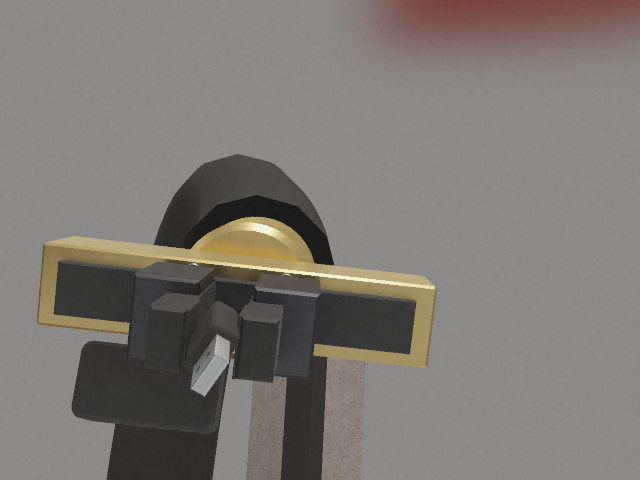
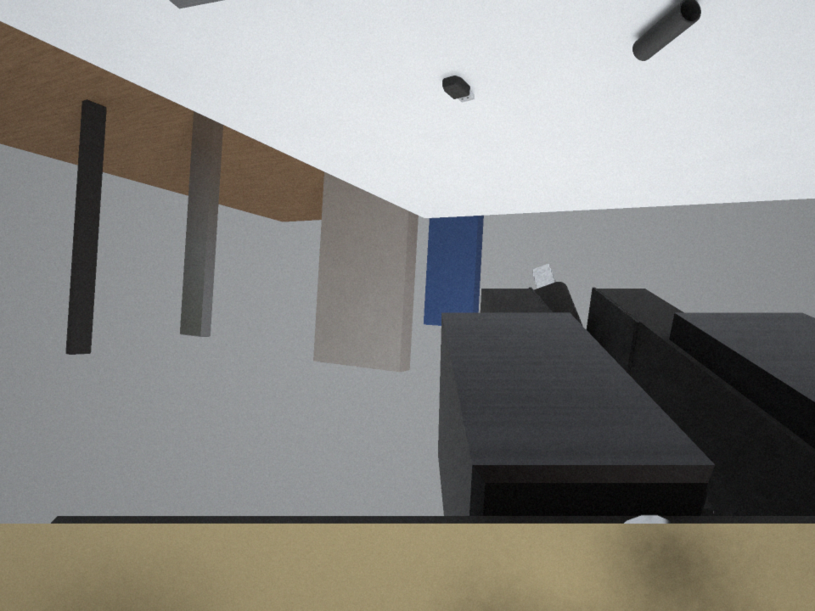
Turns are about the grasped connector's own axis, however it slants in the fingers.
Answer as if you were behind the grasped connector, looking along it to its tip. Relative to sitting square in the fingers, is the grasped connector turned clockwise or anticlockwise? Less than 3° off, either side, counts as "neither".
Anticlockwise
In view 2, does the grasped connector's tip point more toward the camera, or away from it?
Away
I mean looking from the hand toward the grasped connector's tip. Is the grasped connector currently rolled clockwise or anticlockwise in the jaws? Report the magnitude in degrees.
Anticlockwise, 28.3°
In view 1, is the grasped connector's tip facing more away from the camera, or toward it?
Toward
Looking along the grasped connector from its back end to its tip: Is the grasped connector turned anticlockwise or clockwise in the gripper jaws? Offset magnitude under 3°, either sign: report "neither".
Anticlockwise
